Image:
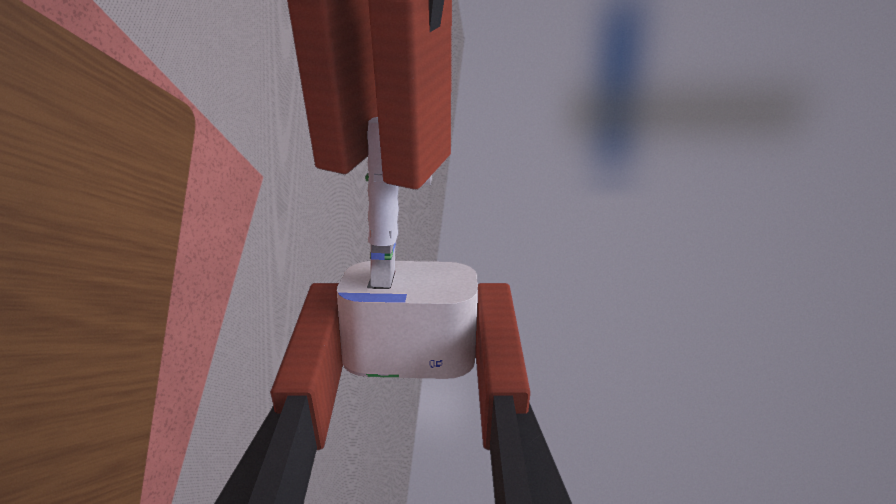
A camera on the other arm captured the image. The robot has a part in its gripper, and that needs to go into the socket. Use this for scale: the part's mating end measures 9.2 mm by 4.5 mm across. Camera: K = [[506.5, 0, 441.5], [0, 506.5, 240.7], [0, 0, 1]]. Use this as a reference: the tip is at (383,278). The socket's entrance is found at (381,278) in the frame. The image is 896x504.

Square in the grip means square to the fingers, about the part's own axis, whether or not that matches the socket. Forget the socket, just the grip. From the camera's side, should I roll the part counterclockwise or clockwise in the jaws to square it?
clockwise

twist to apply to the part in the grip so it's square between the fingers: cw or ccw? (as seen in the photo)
cw

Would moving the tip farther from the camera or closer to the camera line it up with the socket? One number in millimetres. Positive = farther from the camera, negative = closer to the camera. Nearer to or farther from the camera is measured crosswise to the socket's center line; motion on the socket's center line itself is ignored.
1

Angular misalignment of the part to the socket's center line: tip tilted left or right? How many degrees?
left, 2.4°
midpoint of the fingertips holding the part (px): (384,161)
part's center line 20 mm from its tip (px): (383,192)
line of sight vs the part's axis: 65.2°
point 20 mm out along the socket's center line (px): (378,193)

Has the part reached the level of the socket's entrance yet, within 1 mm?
yes
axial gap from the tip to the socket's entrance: 0 mm
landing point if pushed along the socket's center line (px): (383,279)
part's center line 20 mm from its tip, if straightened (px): (379,192)
